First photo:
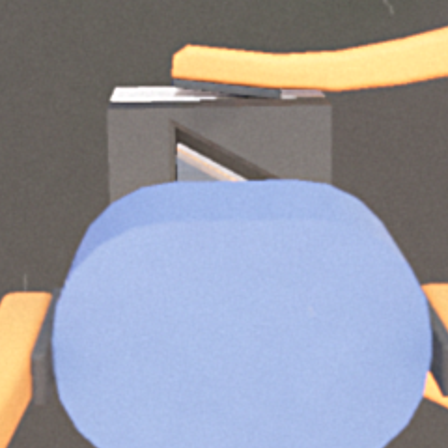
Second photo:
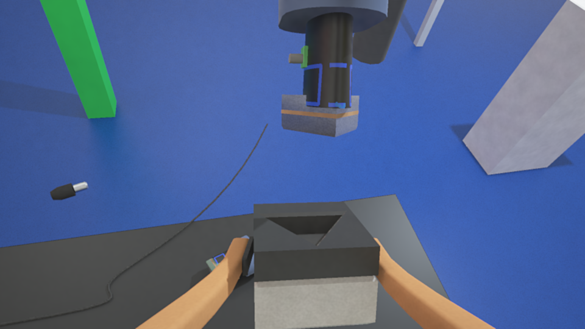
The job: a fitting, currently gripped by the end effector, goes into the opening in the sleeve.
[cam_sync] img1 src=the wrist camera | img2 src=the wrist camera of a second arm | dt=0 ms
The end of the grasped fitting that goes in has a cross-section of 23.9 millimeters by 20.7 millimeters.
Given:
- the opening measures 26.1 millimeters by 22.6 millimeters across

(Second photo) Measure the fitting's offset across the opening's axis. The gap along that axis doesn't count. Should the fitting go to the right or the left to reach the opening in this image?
The left
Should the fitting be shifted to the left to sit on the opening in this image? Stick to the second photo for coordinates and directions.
Yes
